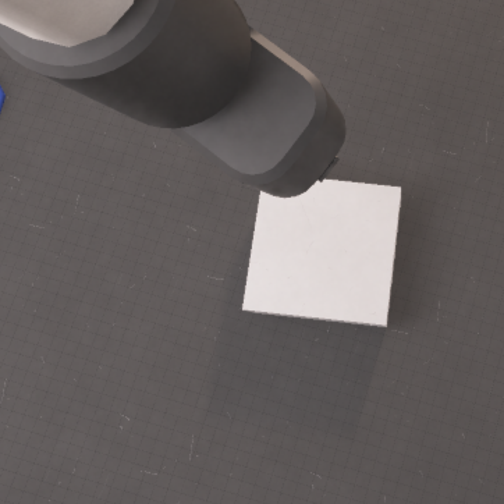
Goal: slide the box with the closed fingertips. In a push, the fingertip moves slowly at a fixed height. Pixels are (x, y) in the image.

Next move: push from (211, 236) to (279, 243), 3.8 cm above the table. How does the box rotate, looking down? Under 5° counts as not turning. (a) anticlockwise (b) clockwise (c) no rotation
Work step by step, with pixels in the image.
In the image, it goes mostly right.
The center of mass is at (326, 251).
The push's line passes through the center of mass.
Pushing right, through the center of mass, slides it with almost no turn.
Answer: c
